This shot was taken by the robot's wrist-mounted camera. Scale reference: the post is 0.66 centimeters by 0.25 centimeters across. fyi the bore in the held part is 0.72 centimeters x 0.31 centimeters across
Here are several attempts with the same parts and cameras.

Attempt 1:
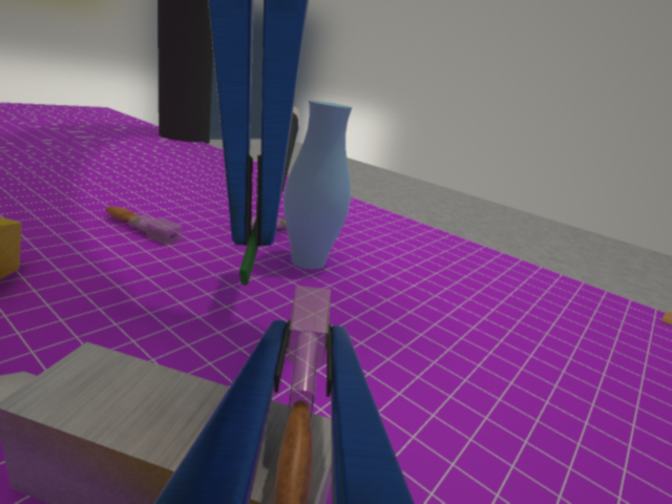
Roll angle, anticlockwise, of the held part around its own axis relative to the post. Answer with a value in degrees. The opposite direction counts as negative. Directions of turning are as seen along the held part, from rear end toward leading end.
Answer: -6.9
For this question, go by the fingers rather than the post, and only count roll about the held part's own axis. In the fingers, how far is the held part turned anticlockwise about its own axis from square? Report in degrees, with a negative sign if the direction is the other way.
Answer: -0.6
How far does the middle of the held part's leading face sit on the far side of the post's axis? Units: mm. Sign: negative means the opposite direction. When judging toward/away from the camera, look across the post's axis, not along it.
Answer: +3.8
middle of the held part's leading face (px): (311, 303)

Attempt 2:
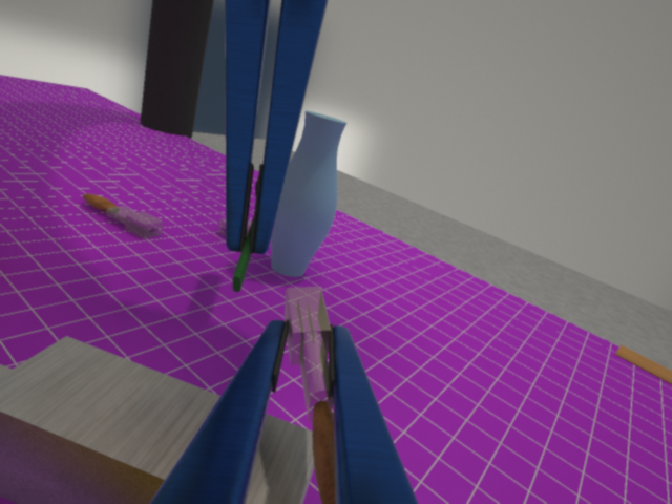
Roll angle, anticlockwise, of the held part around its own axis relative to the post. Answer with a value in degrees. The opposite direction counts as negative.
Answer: +0.4
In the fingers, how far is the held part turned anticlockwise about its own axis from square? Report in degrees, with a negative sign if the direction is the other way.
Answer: -0.2
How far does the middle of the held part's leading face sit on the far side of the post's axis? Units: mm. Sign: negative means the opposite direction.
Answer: +0.9
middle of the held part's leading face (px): (302, 303)

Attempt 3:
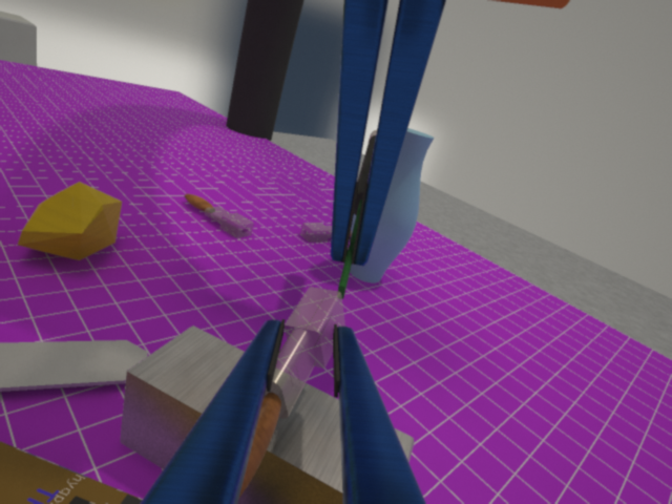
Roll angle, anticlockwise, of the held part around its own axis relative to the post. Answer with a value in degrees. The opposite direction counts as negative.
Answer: +11.4
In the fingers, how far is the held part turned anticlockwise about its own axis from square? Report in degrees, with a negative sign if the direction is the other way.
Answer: +12.9
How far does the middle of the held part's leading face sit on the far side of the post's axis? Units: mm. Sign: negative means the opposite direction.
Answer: -4.1
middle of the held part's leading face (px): (327, 306)

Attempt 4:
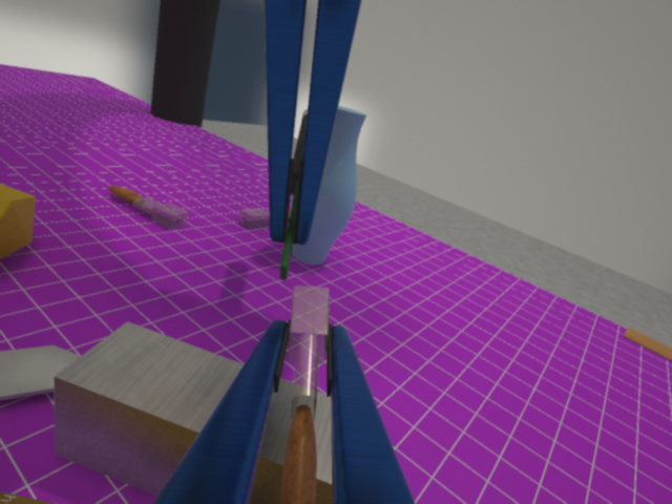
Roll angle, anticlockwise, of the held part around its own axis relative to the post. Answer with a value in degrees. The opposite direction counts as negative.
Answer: 0.0
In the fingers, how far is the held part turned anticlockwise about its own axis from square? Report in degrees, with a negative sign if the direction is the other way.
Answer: -0.1
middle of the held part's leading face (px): (310, 302)

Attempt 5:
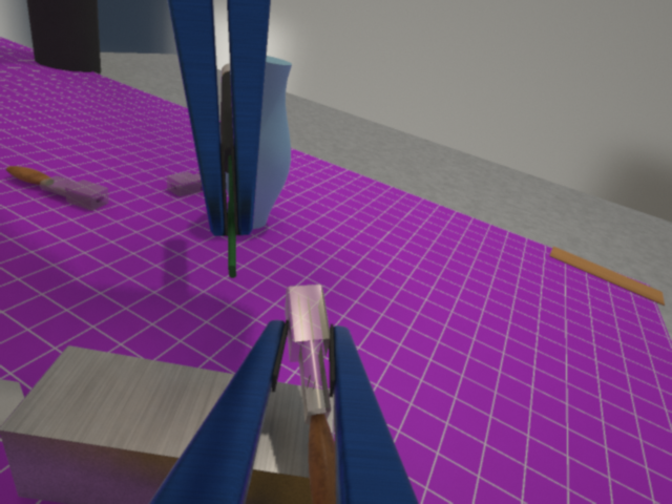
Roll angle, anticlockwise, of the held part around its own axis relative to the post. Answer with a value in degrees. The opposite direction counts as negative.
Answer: 0.0
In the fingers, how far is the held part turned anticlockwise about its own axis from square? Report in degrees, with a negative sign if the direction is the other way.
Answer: -2.2
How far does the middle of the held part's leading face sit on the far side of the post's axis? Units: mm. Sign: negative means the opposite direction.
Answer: +0.8
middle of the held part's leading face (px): (302, 297)

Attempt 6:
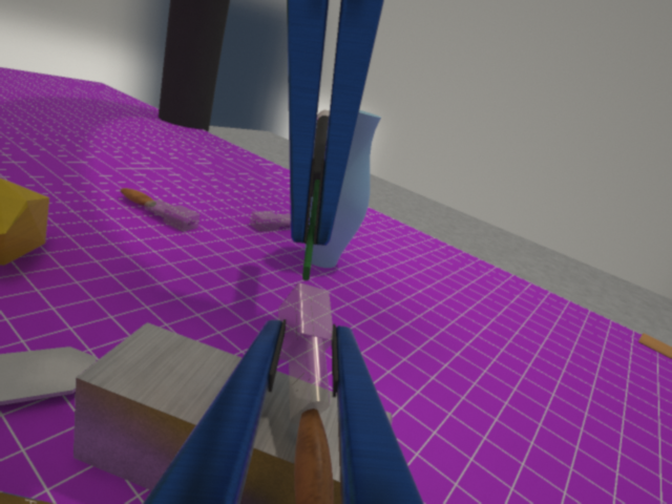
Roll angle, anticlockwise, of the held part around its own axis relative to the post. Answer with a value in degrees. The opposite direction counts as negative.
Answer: -24.0
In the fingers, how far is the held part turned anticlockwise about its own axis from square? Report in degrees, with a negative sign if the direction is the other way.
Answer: -24.6
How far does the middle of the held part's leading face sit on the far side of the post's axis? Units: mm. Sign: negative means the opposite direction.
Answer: +1.9
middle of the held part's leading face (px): (303, 299)
